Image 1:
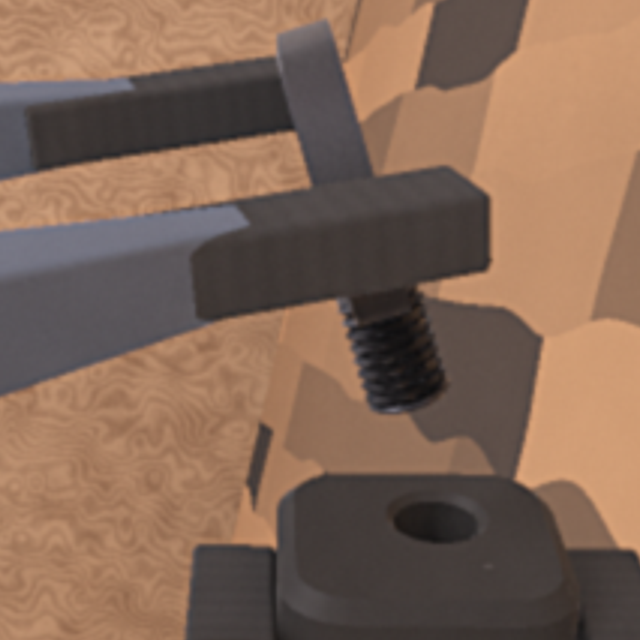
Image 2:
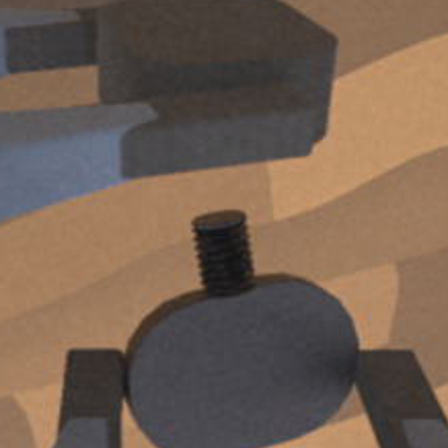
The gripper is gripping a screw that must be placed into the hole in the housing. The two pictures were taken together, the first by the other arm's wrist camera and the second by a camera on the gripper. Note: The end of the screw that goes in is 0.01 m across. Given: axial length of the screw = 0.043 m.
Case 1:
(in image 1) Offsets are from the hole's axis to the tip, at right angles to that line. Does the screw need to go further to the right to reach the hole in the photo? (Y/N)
Y
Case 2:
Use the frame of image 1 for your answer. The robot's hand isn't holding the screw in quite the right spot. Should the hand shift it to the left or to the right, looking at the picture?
It should shift it to the right.
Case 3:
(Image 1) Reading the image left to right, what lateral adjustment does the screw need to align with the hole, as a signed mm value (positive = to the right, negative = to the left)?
+4 mm
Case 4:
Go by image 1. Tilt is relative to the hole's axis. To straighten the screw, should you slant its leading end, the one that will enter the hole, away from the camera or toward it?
away
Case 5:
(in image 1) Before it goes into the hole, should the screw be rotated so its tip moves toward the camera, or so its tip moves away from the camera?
It should be rotated so its tip moves away from the camera.
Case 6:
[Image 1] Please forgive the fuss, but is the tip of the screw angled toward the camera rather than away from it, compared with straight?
Yes
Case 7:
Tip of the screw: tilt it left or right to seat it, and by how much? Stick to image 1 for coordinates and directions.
Left by 18°
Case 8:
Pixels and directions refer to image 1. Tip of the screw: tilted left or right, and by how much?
Right by 18°
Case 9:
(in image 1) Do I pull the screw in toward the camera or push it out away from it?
Push it out away from the camera, 2 mm.
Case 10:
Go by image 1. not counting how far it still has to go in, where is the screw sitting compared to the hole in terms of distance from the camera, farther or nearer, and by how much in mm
nearer, 2 mm
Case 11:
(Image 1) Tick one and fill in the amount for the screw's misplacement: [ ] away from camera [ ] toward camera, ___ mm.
Toward camera, 2 mm
